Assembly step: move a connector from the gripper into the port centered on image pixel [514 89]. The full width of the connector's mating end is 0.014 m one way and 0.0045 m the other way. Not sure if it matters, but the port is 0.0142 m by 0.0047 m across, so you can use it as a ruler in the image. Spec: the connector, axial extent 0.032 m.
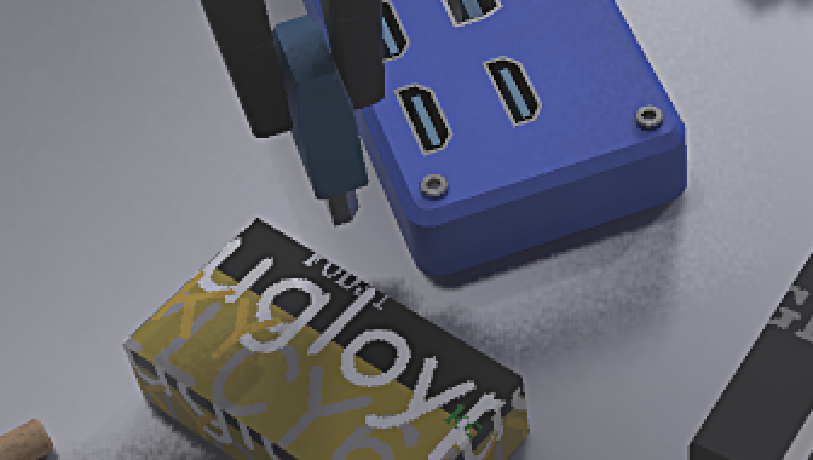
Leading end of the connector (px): (335, 188)
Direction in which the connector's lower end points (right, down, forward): [0.01, 0.56, 0.83]
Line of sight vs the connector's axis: 38°
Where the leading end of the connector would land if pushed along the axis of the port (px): (345, 229)
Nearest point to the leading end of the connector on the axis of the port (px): (509, 46)

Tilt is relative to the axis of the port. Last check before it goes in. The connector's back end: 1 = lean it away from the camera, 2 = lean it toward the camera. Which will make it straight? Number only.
1

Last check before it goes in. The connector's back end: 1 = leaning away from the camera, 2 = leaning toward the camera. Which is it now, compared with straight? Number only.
2

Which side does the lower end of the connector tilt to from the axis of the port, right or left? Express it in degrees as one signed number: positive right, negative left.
0

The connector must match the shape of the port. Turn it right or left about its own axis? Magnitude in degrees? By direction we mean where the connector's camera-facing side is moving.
0°

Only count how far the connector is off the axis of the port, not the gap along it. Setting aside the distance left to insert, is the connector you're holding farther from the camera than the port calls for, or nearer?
Nearer

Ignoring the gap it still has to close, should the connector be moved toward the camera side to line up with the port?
No
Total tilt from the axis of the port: 3°
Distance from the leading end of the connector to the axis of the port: 38.1 mm
